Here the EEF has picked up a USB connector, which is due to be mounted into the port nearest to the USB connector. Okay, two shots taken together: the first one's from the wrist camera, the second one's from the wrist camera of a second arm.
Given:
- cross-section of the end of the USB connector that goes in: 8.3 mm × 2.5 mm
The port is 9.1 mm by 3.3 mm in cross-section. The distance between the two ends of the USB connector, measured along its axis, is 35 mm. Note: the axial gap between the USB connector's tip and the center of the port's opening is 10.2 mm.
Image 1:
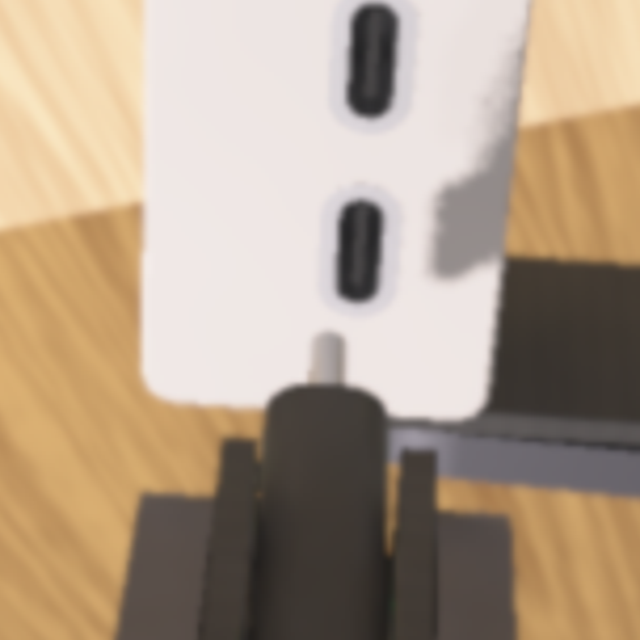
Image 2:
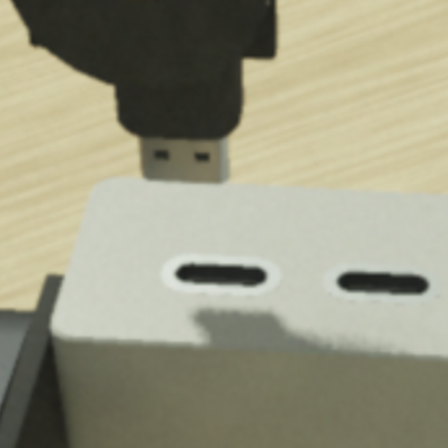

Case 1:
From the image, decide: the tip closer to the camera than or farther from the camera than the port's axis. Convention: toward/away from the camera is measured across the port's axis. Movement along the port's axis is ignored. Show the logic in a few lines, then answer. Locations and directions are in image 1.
Image 1: tip at (326, 376), port at (359, 251)
Image 2: tip at (185, 176), port at (221, 274)
Let g be the gap along the axis, d the offset away from image 1's camera, and s the offset to the right in image 1
s ≈ -1.7 mm
In image 1 it looks 8.5 mm out along the axis: 0.59 g + 0.81 d + 0.01 s = 8.5
In image 2 it looks -2.8 mm across the axis (right is positive): -0.99 d - 0.15 s = -2.8
Solving: g = 10.2 mm, d = 3.1 mm
Answer: Farther
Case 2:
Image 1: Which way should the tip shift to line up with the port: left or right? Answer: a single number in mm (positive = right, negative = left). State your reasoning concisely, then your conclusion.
Tip at (326, 376), port at (359, 251)
Gap along the axis ≈ 10.2 mm
Pushed straight in, it lands at (332, 286)
Its miss has a component of 24.7 px left
Scale that way ≈ 14.29 px/mm
Offset = 24.7 / 14.29 = 1.7 mm
Answer: 1.7
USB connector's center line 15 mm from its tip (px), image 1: (321, 526)
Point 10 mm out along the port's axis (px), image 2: (217, 191)
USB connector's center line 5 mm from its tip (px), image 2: (182, 132)
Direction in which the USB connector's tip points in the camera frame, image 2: [-0.05, 0.74, 0.67]
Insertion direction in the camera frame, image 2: [-0.05, 0.76, 0.65]
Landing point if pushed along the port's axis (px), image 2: (191, 261)
